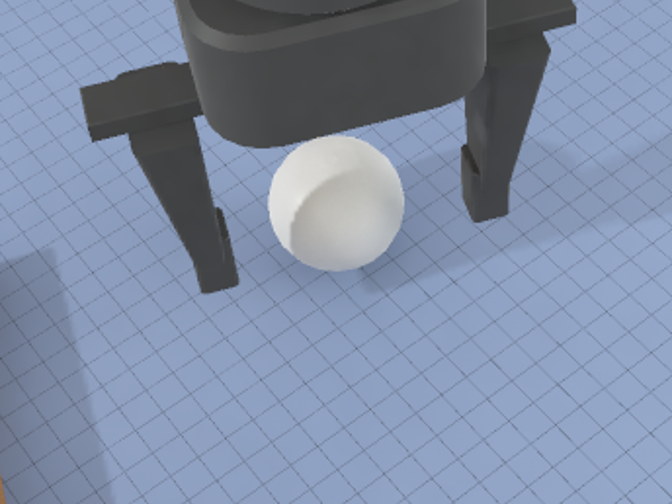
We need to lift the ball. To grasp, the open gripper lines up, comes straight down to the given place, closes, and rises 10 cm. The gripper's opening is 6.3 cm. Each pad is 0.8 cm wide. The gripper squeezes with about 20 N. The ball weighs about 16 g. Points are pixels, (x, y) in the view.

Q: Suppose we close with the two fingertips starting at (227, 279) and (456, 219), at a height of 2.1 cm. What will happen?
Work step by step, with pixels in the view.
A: Way in: clear.
The fingers overlap it by 1.0 cm from their tips.
They meet a corner or a slope.
That's too steep for friction to hold.
Answer: It slips out as the fingers close.
